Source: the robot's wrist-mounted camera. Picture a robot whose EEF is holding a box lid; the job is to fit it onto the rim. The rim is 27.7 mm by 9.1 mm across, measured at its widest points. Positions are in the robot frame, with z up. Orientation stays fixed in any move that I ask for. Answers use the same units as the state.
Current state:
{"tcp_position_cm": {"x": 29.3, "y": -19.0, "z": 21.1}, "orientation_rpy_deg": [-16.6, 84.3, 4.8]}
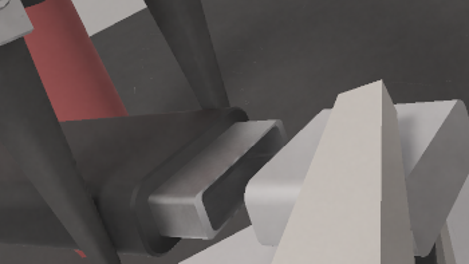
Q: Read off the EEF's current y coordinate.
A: -19.0
